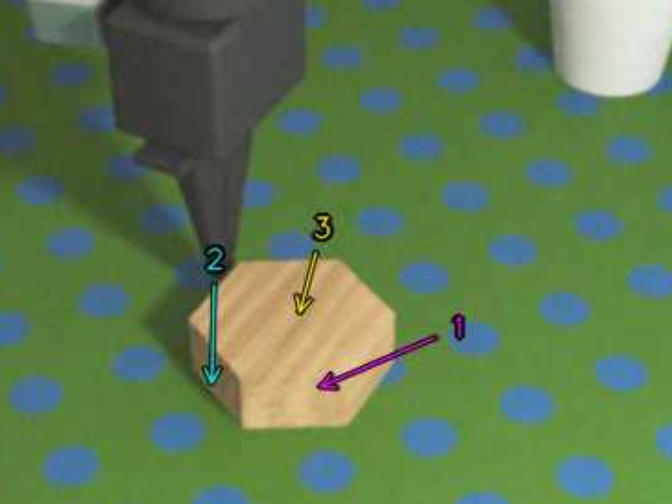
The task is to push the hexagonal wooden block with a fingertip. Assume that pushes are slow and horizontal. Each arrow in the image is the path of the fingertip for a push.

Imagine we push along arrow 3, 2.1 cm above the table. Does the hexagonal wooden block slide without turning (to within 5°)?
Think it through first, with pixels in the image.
The push goes from (316, 252) to (300, 311).
In the image, it goes mostly down.
The center of mass is at (292, 341). Projected to the push's height, it's at (292, 330).
The push's line passes through the center of mass.
Pushing down, through the center of mass, slides it with almost no turn.
Answer: Yes
